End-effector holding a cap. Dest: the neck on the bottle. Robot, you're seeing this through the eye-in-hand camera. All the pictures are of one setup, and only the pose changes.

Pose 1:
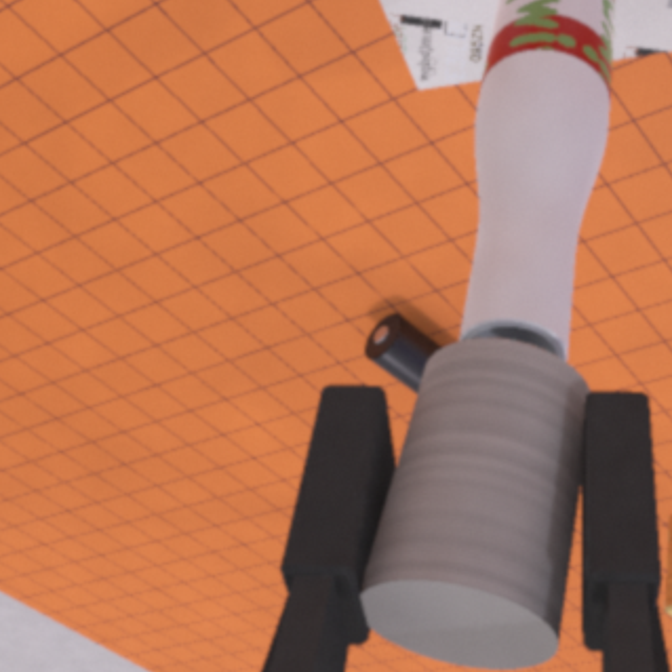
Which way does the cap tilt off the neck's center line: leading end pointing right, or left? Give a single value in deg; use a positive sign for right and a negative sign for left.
4.4
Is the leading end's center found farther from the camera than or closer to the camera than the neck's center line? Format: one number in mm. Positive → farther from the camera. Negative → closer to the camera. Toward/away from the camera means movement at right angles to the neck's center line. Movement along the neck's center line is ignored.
0.5

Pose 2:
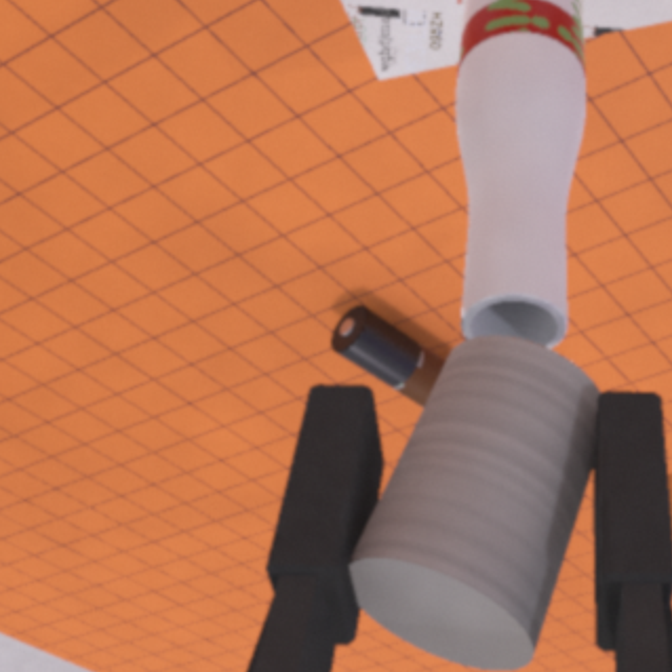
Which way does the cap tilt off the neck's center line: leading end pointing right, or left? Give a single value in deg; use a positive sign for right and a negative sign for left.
18.6
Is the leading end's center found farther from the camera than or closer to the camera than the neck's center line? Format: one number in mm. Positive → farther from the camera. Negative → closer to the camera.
0.0

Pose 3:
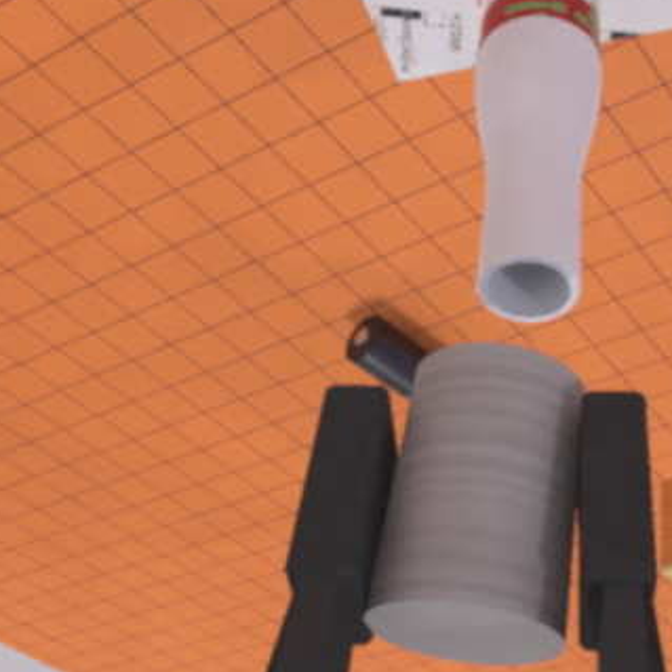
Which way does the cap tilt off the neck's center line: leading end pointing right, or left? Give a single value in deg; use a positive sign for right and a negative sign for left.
4.3
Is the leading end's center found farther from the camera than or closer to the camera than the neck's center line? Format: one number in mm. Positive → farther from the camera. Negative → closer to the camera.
0.6

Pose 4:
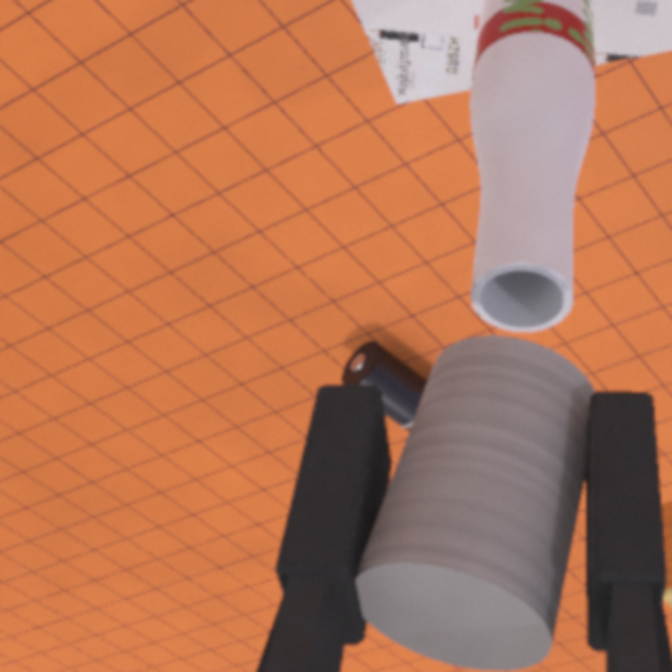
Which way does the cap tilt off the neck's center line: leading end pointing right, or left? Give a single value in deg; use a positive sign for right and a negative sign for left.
10.9
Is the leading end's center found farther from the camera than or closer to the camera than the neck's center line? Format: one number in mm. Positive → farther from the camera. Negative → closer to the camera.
-0.1

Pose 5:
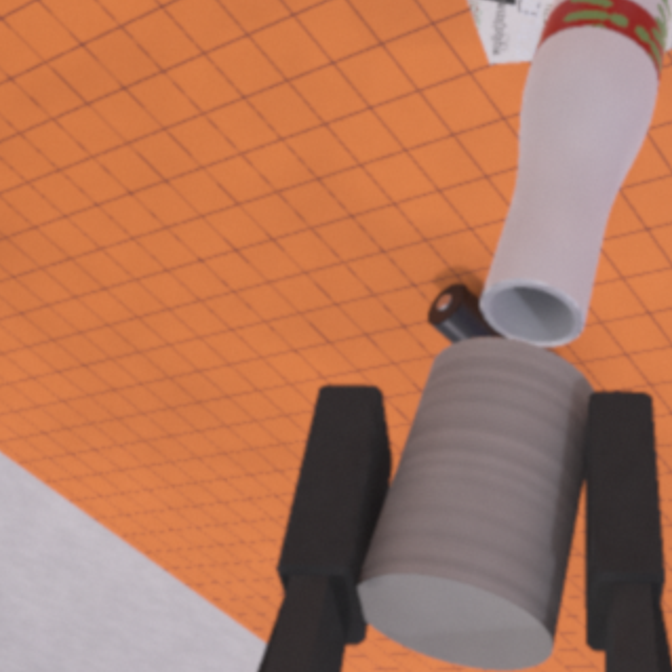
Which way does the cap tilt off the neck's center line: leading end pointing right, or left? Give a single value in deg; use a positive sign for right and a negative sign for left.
-0.1
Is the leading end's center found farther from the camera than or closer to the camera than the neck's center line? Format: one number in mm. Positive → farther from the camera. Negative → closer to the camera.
0.9

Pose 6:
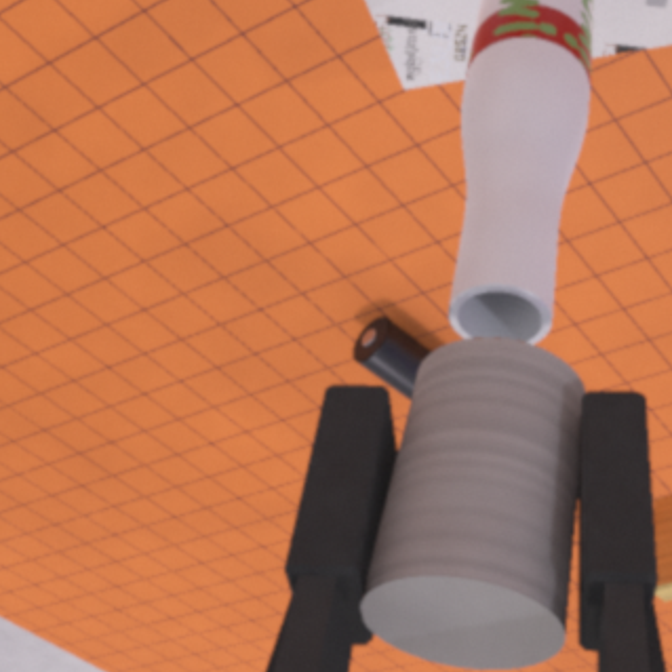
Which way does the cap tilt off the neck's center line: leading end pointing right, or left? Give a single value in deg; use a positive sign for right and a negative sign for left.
2.8
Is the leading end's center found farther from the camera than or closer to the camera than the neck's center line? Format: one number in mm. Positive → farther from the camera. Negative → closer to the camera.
-1.2

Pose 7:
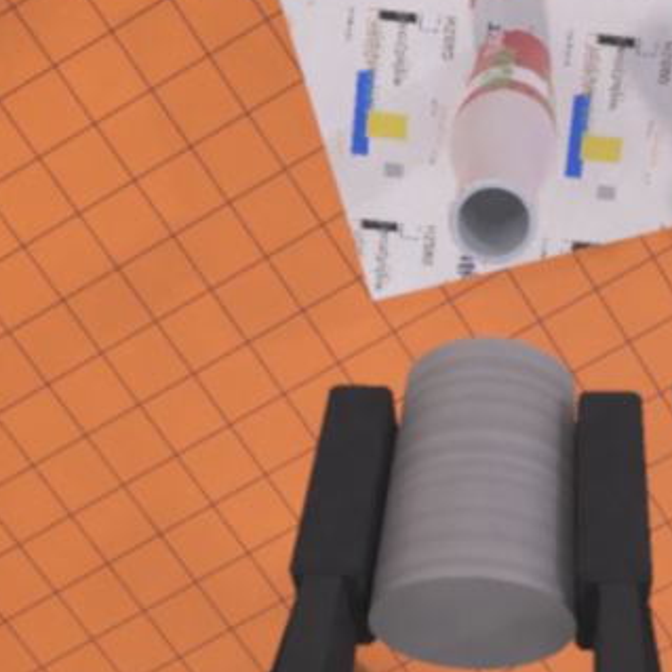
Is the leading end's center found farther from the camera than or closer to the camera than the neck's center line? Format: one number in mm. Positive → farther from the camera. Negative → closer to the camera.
7.6

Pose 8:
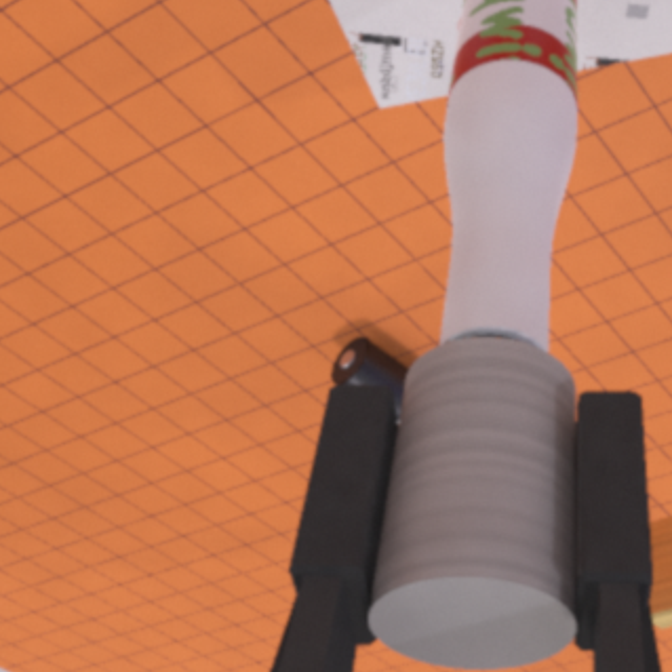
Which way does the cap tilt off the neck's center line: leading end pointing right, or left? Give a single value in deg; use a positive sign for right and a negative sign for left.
0.0
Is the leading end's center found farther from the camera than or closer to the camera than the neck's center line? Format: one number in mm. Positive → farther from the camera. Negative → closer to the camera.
0.0
